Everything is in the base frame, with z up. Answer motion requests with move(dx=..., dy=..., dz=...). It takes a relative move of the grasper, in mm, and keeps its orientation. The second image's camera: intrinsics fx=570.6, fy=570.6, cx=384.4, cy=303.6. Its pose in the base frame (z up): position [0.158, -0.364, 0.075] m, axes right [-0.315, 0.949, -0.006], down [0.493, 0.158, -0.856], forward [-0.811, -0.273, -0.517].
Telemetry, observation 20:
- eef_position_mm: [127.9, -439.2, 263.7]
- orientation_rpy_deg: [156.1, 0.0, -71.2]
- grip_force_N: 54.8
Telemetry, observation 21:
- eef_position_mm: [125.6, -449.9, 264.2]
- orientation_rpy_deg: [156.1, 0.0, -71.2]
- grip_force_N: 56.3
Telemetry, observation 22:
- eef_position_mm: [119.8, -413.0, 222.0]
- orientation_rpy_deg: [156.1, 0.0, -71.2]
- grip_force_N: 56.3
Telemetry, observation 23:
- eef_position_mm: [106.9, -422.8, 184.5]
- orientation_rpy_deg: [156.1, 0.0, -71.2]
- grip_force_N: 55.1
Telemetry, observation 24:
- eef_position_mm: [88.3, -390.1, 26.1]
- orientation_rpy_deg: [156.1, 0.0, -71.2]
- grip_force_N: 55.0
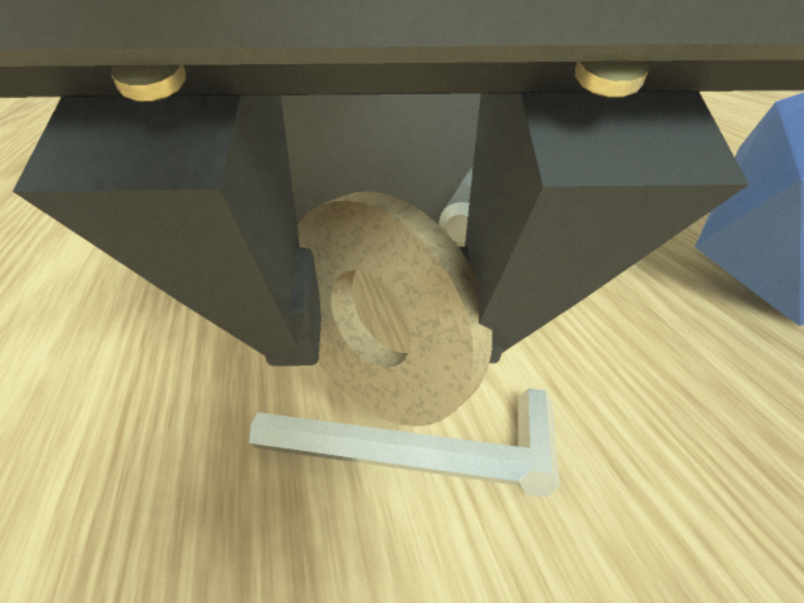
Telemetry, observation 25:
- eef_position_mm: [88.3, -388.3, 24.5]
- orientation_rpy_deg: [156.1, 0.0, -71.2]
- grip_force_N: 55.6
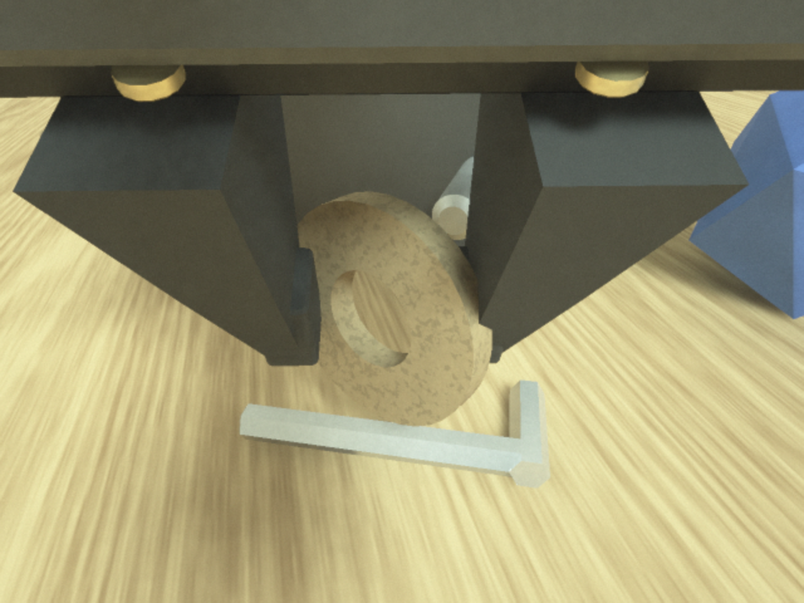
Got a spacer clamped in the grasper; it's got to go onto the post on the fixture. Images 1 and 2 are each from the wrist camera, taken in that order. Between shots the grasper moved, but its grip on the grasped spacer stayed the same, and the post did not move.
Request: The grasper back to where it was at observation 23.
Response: move(dx=18.6, dy=-34.5, dz=160.0)
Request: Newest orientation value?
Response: [156.1, 0.0, -71.2]
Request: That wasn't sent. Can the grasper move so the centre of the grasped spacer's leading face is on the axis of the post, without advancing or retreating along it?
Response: move(dx=0.0, dy=0.0, dz=-4.2)
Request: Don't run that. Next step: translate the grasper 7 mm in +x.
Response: move(dx=7.0, dy=0.0, dz=0.0)
